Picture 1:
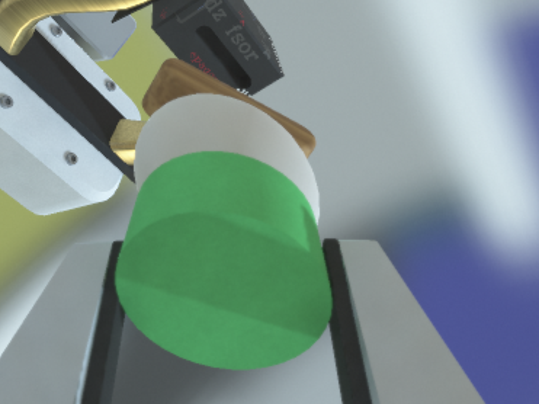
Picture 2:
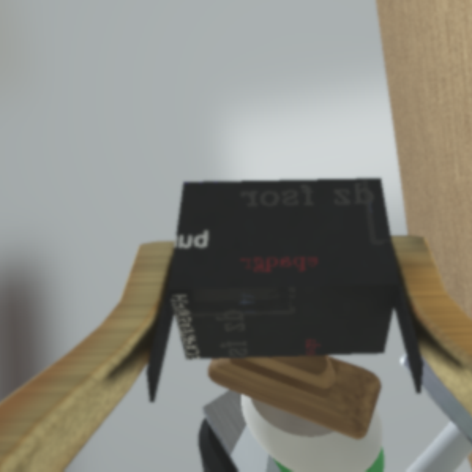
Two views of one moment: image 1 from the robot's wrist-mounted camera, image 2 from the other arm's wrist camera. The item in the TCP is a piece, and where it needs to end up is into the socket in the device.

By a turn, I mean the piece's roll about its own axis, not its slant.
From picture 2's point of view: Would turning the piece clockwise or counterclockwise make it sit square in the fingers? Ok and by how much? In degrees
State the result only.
30 degrees clockwise
